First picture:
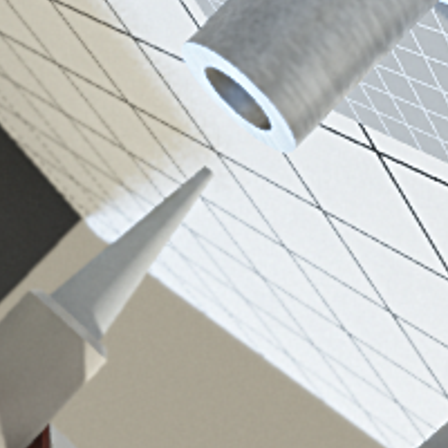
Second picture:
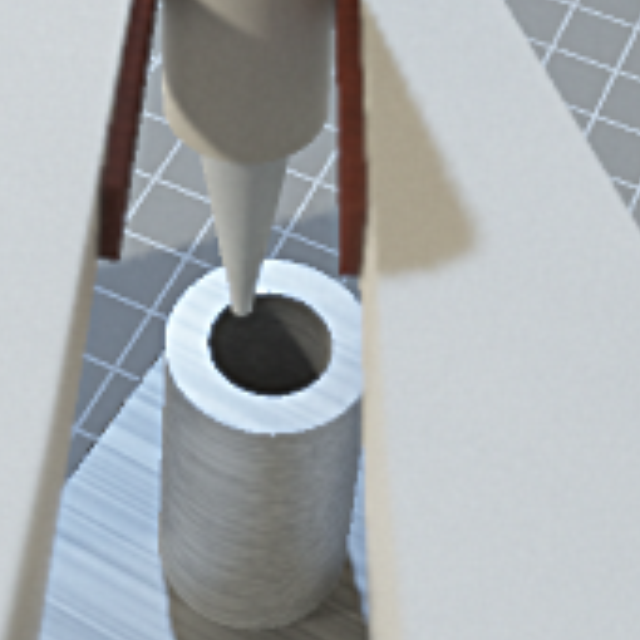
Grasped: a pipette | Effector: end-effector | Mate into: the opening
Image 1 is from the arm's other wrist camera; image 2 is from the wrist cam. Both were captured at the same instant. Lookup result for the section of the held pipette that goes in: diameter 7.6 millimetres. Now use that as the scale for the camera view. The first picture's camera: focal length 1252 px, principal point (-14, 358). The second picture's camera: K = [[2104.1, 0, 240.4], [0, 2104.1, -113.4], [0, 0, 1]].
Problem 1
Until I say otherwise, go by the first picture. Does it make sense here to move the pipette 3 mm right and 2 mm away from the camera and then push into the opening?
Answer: No. That move goes the wrong way. Move the pipette 3 mm left and 2 mm away from the camera. Then slide it straight in.
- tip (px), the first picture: (209, 170)
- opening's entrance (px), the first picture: (237, 98)
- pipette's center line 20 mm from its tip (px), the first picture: (86, 304)
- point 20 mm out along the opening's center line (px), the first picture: (113, 227)
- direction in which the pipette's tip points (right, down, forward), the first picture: [0.67, -0.74, -0.05]
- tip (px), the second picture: (241, 307)
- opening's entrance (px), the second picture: (270, 343)
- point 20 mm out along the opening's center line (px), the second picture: (284, 183)
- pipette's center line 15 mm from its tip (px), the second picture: (244, 178)
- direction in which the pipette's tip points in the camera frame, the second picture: [-0.01, 0.76, 0.65]
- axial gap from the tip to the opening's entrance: 8 mm
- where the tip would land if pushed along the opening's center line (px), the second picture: (237, 371)
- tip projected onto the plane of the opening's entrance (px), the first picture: (262, 115)
